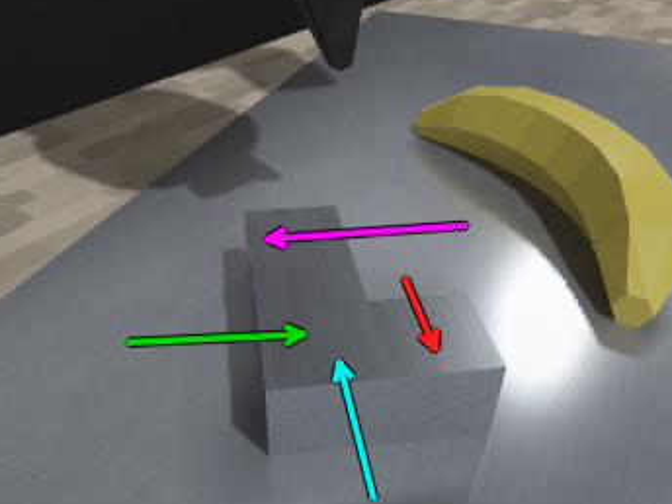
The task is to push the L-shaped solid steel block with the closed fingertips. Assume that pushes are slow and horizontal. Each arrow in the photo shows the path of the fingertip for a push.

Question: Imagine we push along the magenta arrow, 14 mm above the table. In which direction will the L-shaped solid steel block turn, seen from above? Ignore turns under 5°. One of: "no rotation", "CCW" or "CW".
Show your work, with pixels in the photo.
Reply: The push goes from (465, 225) to (267, 238).
In the photo, it goes mostly left.
The center of mass is at (335, 325). Projected to the push's height, it's at (335, 318).
The push's line passes above the center of mass.
Pushing left, above the center of mass, turns it counterclockwise.
Answer: CCW
